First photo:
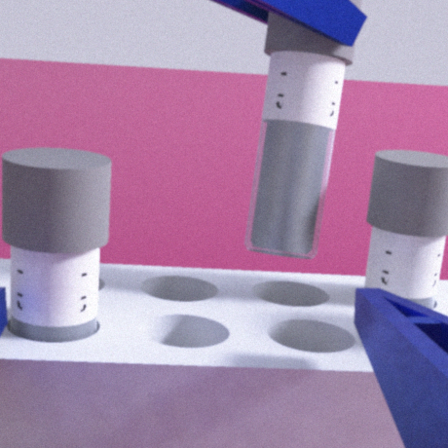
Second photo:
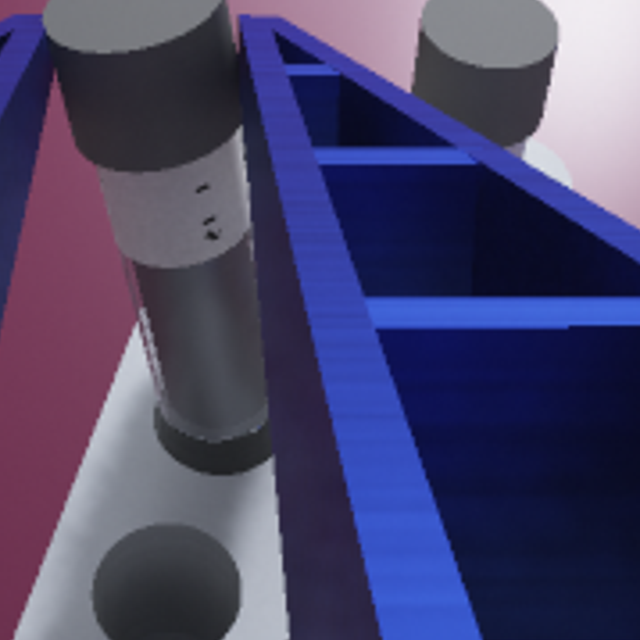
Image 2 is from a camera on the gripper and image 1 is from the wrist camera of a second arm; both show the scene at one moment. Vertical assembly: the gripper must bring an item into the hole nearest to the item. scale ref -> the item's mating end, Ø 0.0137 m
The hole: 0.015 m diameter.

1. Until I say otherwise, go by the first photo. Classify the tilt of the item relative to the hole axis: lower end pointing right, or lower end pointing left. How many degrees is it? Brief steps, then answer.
Lower end at [279, 253]
30 mm back along its center line: [303, 93]
If it were straight, that would be at [296, 91]
The difference has a component of 6.1 px right
At about 5.54 px/mm, that's 6.1 / 5.54 = 1.1 mm
Its upper end leans asin(1.1 / 30) = 2° that way, so its lower end points left
Answer: Left, 2°
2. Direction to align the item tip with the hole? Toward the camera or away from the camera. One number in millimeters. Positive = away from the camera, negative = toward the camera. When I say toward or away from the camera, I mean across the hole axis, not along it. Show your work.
The first photo: lower end at [279, 253], hole at [290, 293]
The second photo: lower end at [224, 395], hole at [221, 416]
Let g be the gap along the axis, d the offset away from the first photo's camera, and s the offset to the right in the first photo
s ≈ -2.8 mm
In the first photo it looks 7.1 mm out along the axis: 0.95 g + 0.32 d = 7.1
In the second photo it looks 0.3 mm across the axis (right is positive): -0.91 d + 0.41 s = 0.3
Solving: g = 8.0 mm, d = -1.6 mm
Answer: 1.6
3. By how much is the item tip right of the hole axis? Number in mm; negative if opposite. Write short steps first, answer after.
Lower end at [279, 253], hole at [290, 293]
Gap along the axis ≈ 8.0 mm
Pushed straight in, it lands at [275, 294]
Its miss has a component of 14.7 px left
Scale that way ≈ 5.24 px/mm
Offset = 14.7 / 5.24 = 2.8 mm
Answer: -2.8
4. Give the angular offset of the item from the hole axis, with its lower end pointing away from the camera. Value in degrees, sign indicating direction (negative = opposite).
-13
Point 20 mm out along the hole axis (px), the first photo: [301, 191]
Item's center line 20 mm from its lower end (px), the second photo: [190, 251]
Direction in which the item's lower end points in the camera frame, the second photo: [0.16, 0.85, 0.51]
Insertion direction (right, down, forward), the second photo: [-0.02, 0.78, 0.62]
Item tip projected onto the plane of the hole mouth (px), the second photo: [222, 441]
